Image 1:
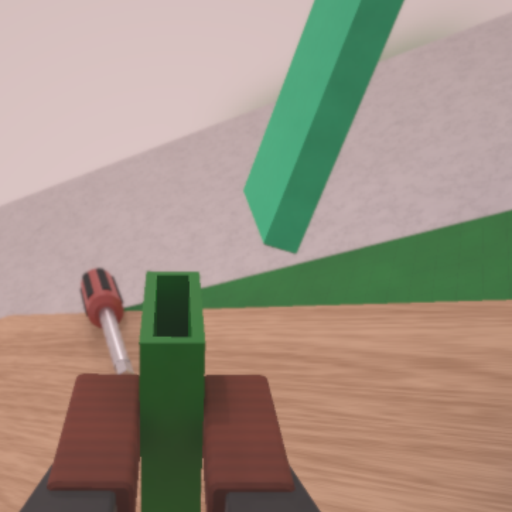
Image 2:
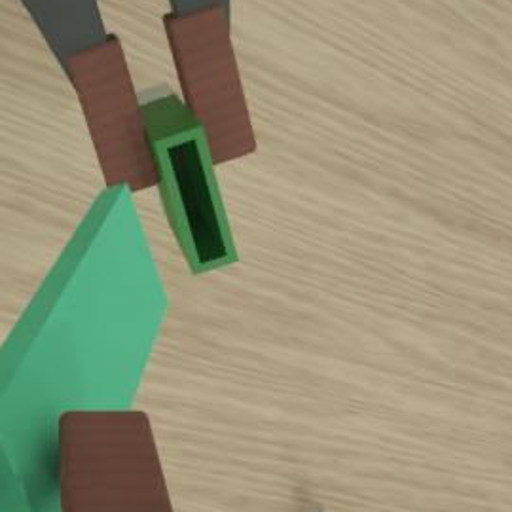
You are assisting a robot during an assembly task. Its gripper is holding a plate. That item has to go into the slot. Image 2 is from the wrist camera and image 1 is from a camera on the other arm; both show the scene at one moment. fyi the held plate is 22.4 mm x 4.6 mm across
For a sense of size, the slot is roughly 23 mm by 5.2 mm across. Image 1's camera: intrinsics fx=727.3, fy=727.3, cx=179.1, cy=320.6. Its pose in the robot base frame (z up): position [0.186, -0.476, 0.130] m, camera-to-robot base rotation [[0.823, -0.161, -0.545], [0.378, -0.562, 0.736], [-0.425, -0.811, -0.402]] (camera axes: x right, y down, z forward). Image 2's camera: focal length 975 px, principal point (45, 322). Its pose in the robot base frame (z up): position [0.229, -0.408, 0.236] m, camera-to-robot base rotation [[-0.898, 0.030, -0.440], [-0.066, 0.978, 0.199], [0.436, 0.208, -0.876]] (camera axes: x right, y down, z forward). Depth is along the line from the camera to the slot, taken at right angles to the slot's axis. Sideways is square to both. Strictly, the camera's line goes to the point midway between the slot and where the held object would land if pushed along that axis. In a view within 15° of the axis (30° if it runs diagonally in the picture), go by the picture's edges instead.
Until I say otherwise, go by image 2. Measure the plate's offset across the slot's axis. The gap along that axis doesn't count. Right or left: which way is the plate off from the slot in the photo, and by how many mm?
Left, 12.9 mm

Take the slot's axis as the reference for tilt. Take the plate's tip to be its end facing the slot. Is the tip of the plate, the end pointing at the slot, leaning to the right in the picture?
Yes

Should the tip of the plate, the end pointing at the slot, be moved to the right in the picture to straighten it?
No

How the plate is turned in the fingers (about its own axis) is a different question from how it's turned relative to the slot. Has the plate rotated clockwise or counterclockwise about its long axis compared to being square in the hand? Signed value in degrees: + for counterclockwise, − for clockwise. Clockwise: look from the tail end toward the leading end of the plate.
22

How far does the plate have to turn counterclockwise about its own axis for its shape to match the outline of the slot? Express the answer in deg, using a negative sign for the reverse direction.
-2
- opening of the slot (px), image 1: (172, 303)
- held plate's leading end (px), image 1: (266, 220)
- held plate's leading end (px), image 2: (135, 246)
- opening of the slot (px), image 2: (197, 203)
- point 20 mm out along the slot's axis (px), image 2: (219, 239)
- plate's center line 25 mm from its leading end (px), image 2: (105, 311)
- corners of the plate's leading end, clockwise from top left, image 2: (101, 189), (127, 182), (168, 301), (144, 307)
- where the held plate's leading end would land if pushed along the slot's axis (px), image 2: (127, 222)
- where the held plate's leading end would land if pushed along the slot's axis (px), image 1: (261, 305)

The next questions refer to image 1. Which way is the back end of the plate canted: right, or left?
It's canted right.

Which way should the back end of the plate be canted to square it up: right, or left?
It should be canted left.
